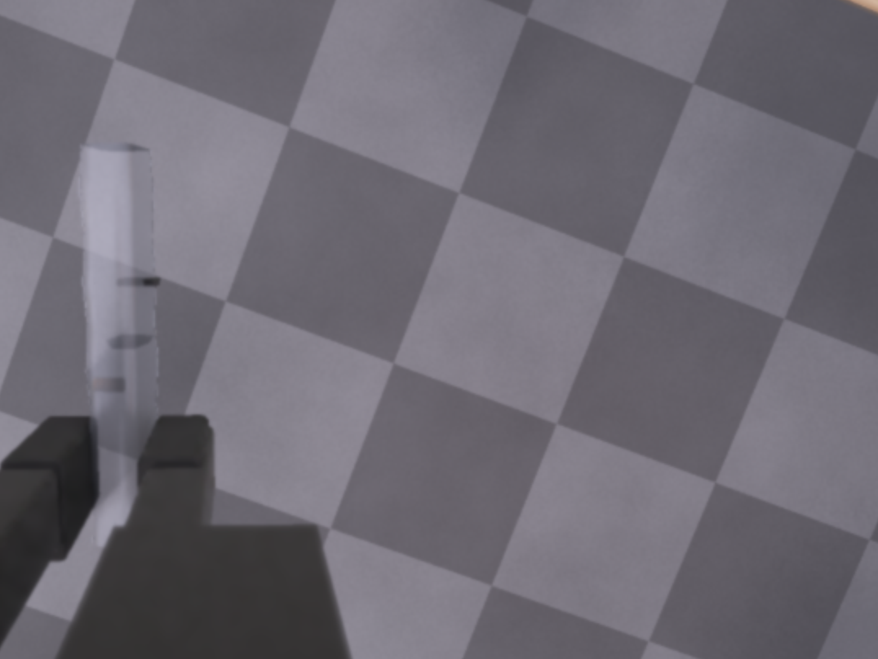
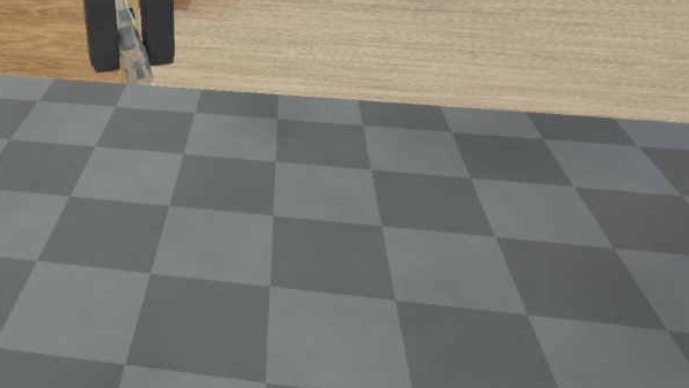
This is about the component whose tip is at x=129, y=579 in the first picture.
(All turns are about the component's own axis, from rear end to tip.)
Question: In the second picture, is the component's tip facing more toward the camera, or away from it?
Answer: toward
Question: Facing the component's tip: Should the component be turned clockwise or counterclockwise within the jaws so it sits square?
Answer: clockwise
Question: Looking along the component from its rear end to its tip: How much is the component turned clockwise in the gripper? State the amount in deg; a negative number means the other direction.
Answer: 10
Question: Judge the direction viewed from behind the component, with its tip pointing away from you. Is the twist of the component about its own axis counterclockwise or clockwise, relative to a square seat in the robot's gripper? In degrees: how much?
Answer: clockwise, 10 degrees
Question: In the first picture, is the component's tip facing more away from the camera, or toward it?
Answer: away
